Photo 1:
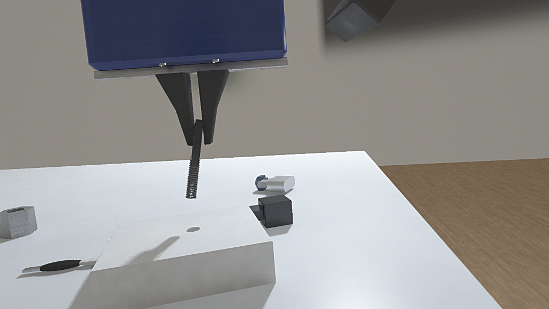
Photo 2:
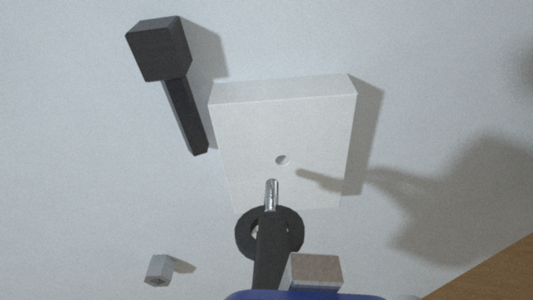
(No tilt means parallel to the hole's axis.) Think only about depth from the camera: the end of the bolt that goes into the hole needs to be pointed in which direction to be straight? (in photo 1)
Away from the camera
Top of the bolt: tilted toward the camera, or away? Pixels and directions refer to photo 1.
Away
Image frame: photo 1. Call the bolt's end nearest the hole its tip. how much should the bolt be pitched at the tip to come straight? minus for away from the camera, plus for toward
-3°
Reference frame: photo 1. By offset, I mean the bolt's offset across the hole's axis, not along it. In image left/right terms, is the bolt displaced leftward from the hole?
No
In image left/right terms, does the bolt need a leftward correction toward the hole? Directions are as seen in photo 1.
Yes
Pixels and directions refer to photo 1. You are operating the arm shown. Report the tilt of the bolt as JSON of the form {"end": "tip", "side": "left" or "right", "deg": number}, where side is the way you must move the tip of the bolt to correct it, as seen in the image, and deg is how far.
{"end": "tip", "side": "right", "deg": 12}
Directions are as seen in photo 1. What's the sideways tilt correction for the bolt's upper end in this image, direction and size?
Left, 12°
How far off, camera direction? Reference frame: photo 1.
7.7 mm too far from the camera.
